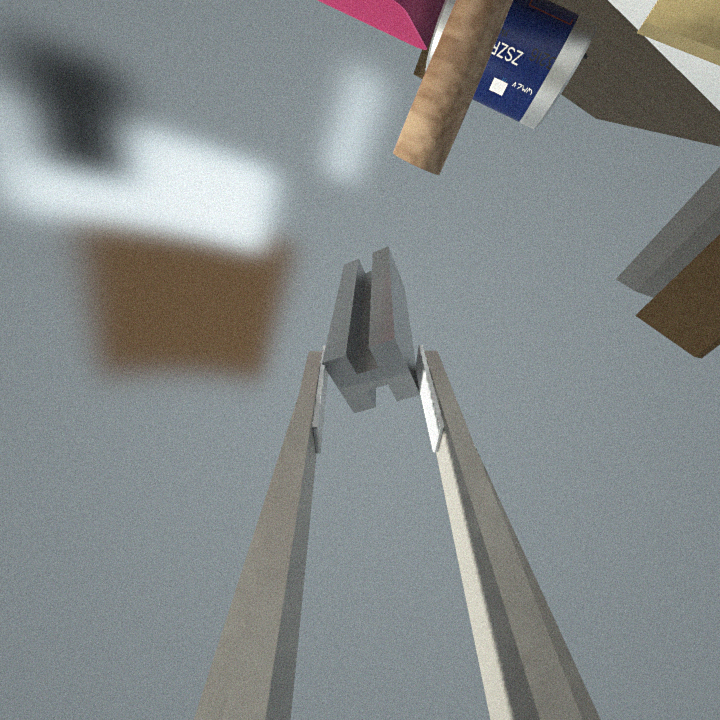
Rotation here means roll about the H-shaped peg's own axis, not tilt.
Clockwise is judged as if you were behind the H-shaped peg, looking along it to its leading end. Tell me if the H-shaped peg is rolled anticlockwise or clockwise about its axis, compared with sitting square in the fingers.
anticlockwise
